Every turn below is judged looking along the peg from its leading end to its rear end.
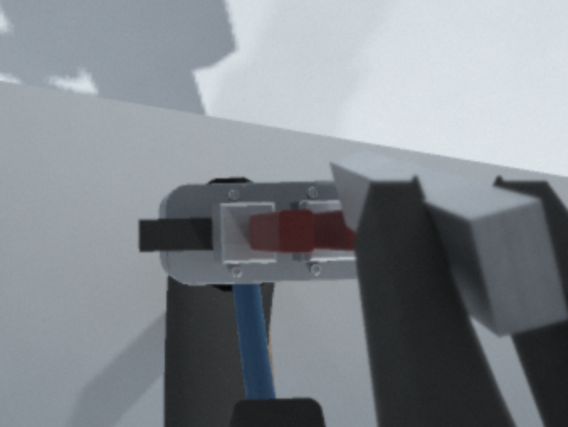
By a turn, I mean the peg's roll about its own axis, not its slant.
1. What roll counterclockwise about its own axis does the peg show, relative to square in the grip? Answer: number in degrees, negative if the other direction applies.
-17
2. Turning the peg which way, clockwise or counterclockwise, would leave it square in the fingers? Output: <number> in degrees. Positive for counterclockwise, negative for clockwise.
17
